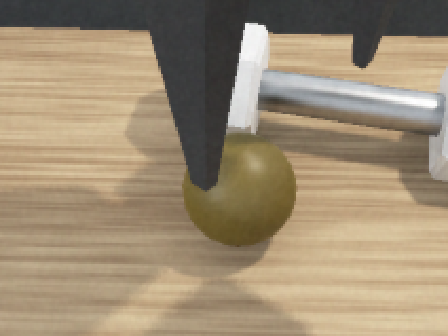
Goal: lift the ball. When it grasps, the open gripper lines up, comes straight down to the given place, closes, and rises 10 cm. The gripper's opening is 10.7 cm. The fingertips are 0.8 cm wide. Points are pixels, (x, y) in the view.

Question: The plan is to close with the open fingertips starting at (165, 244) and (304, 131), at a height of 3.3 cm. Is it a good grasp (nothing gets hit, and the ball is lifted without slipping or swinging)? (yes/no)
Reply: yes
